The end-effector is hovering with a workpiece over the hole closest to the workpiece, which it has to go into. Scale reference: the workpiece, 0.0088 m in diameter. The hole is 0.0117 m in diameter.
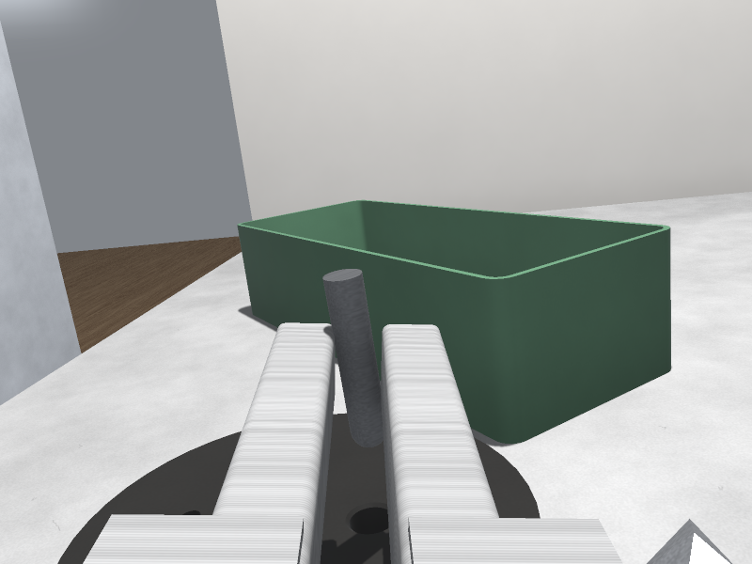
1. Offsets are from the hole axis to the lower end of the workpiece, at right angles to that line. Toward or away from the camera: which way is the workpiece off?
Toward the camera
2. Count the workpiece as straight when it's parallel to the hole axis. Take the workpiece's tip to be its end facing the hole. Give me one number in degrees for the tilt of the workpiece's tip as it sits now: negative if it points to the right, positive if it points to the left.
-2°
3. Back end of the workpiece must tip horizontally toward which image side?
Right
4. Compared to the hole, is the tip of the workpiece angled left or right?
Right.
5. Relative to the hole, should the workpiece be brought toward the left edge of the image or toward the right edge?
It should be brought toward the left edge.
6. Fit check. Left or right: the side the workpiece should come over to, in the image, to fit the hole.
Left
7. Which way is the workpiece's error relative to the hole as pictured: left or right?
Right
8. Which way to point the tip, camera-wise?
Toward the camera.
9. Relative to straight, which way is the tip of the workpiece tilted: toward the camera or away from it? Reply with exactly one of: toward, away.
away
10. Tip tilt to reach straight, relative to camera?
3° toward the camera.
